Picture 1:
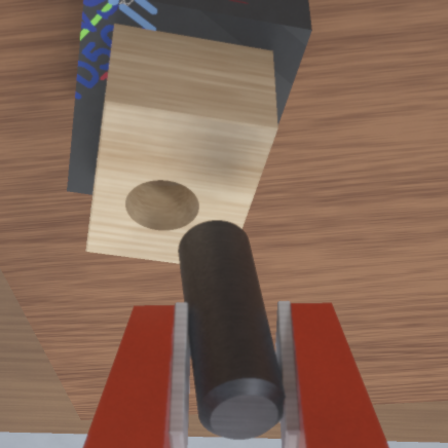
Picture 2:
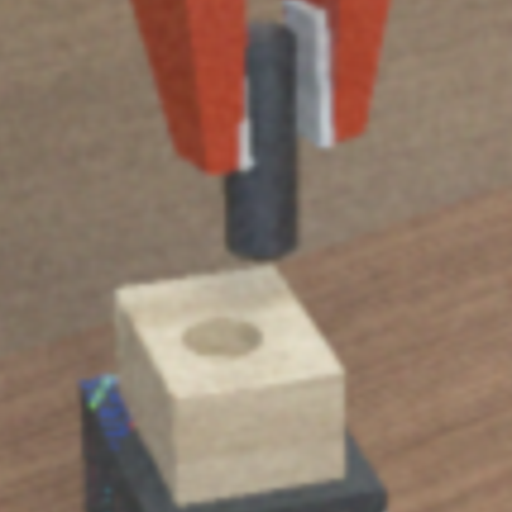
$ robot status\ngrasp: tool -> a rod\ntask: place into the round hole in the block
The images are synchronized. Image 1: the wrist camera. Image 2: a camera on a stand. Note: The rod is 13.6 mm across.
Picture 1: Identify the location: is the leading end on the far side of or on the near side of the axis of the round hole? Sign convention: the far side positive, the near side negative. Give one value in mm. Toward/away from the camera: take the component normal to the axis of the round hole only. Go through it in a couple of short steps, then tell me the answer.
Picture 1: leading end at [213, 243], round hole at [162, 206]
Picture 2: leading end at [261, 255], round hole at [222, 338]
Let g be the gap along the axis, d the offset away from picture 1's camera, and s the offset to the right in picture 1
s ≈ 10.1 mm
In picture 1 it looks 6.5 mm out along the axis: 0.73 g + 0.68 d - 0.03 s = 6.5
In picture 2 it looks 15.3 mm out along the axis: 0.87 g - 0.45 d + 0.21 s = 15.3
Solving: g = 13.1 mm, d = -4.0 mm
So: -4.0
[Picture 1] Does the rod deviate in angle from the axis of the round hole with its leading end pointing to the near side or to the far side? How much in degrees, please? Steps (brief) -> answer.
If it were straight, the rod would be seen about 50° from end-on
It's seen about 38° from end-on
Its back end leans 50 - 38 = 12° to the near side, so its leading end points to the far side
So: 12 degrees to the far side
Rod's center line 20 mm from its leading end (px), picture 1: [225, 315]
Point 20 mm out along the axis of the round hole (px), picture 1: [158, 285]
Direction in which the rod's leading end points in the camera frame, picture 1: [-0.10, -0.66, 0.75]
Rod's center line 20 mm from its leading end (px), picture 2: [260, 149]
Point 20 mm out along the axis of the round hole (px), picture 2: [221, 242]
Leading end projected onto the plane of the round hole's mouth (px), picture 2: [262, 316]
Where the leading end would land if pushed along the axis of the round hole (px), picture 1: [213, 193]
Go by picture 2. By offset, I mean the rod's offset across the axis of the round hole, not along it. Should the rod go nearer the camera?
Yes
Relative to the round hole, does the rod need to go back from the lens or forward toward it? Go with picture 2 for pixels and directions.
Forward toward the lens, 8.1 mm.
